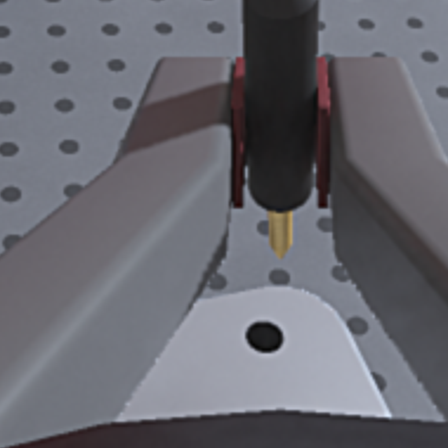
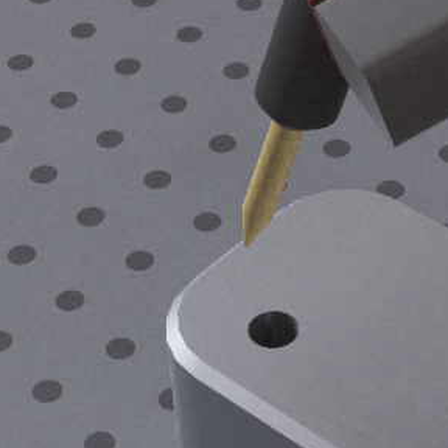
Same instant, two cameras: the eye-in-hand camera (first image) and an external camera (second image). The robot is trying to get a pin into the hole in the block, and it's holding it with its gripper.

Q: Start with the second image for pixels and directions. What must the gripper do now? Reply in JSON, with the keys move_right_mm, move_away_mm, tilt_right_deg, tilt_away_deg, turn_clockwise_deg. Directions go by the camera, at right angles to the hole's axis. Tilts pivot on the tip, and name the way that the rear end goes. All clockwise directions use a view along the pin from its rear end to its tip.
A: {"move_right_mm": 2.2, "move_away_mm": 0.6, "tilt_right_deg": -17, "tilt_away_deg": 1, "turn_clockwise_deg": 0}
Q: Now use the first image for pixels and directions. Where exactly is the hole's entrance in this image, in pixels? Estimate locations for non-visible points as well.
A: [264, 336]
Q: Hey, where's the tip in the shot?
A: [280, 258]
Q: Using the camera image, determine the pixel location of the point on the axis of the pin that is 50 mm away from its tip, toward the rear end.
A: [280, 25]
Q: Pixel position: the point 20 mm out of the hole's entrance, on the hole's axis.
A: [286, 230]
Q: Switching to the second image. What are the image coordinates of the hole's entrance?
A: [273, 329]
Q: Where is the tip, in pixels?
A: [246, 245]
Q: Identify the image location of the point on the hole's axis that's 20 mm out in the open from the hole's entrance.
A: [265, 180]
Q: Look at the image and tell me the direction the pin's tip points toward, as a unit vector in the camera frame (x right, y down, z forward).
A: [-0.24, 0.63, 0.74]
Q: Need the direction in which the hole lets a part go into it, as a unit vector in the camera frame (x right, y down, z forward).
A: [0.05, 0.65, 0.75]
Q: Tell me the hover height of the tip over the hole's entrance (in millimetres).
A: 12.4 mm
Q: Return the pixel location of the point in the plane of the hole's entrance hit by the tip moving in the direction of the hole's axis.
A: [251, 335]
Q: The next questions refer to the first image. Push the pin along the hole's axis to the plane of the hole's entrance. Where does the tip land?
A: [267, 323]
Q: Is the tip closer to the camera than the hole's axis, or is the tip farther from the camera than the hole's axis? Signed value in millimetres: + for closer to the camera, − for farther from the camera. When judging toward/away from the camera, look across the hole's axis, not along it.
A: -2.3
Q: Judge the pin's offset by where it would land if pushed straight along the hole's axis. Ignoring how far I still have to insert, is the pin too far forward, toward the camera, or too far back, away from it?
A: It's too far back.
